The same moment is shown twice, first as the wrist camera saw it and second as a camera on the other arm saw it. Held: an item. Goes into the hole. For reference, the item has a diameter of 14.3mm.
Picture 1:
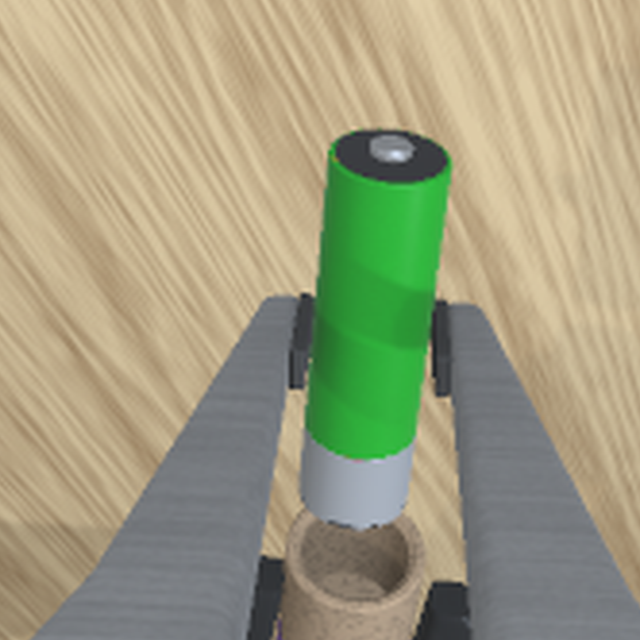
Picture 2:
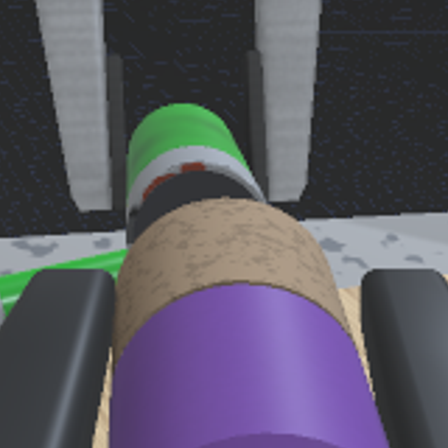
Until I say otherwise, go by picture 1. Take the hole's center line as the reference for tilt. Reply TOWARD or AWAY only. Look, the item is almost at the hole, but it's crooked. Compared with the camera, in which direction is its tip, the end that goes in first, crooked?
TOWARD

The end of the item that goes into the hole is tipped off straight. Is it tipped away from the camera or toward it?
toward

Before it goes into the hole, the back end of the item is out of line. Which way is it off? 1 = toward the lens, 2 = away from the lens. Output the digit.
2

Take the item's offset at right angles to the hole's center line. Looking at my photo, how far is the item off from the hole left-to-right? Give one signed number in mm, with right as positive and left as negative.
-2 mm

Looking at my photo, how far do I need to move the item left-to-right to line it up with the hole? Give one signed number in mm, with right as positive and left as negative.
+2 mm

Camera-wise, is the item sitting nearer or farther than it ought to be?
nearer

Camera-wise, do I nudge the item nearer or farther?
farther

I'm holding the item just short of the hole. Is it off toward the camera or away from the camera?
It's off toward the camera.
